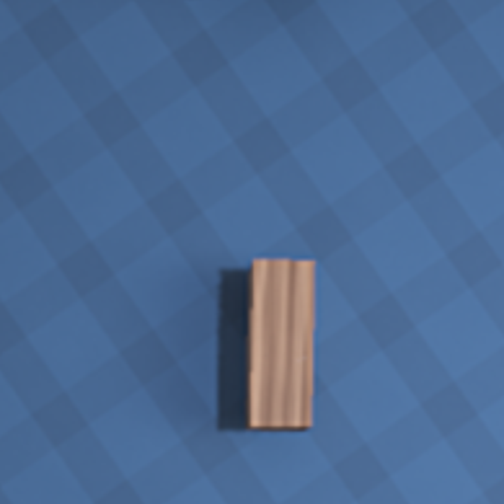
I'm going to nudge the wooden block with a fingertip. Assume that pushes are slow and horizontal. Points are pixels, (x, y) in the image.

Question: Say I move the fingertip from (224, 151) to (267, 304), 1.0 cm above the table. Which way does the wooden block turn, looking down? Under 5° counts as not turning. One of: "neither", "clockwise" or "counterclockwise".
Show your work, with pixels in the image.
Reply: In the image, it goes mostly down.
The center of mass is at (279, 347).
The push's line passes through the center of mass.
Pushing down, through the center of mass, slides it with almost no turn.
Answer: neither
